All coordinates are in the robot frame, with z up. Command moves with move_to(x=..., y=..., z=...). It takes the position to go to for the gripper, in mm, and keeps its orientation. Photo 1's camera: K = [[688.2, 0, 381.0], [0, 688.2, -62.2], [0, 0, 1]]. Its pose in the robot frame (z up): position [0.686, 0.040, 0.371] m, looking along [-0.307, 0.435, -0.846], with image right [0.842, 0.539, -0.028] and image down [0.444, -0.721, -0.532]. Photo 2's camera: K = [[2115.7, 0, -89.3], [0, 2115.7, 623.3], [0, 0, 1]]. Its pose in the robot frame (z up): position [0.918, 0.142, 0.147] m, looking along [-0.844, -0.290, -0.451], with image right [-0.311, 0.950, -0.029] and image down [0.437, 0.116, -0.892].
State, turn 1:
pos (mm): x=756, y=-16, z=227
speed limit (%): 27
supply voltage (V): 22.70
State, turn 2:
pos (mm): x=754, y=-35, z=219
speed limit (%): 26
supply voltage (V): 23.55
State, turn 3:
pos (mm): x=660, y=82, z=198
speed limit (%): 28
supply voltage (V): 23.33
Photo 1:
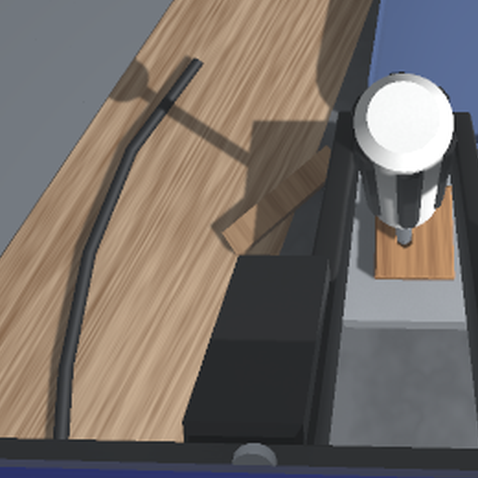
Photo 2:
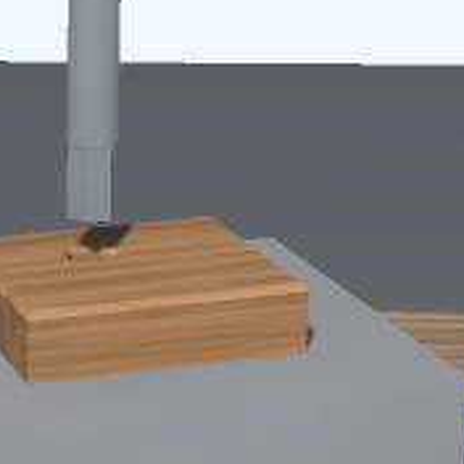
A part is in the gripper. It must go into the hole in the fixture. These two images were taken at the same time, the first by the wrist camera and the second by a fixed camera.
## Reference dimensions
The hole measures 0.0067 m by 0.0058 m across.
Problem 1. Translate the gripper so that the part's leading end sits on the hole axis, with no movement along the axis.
move_to(x=660, y=82, z=198)
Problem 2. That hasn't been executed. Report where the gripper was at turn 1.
x=756, y=-16, z=227
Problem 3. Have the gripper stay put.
move_to(x=660, y=82, z=198)
